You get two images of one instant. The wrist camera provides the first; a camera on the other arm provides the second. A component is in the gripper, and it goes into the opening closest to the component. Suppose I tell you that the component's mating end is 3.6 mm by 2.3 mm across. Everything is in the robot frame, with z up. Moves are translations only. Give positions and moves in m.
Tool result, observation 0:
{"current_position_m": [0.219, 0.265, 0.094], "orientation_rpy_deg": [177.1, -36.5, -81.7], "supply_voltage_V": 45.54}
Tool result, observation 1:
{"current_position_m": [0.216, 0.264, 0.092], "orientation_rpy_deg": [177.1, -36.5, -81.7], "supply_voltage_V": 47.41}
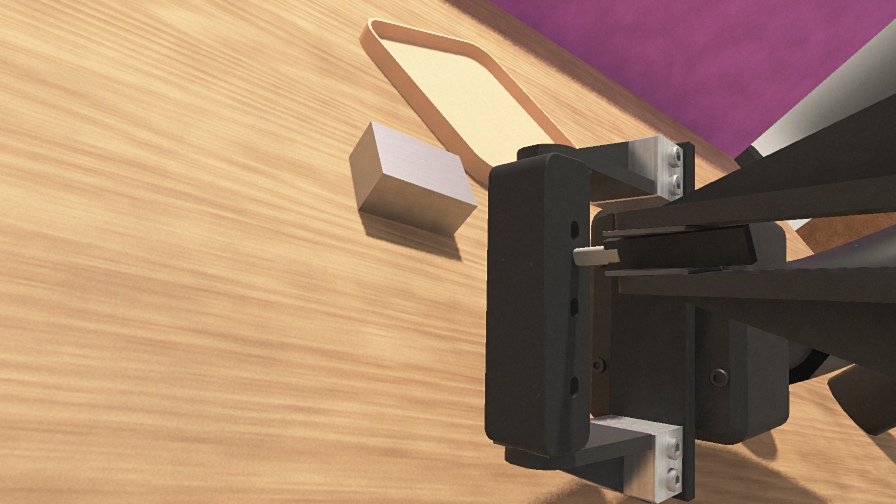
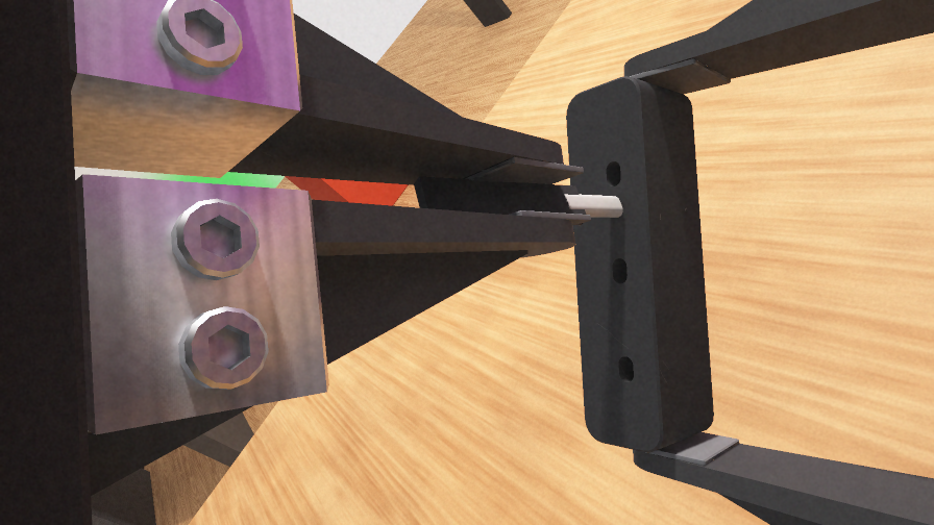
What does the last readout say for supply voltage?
47.41 V
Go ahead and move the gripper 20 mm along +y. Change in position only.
[0.000, 0.020, 0.000]
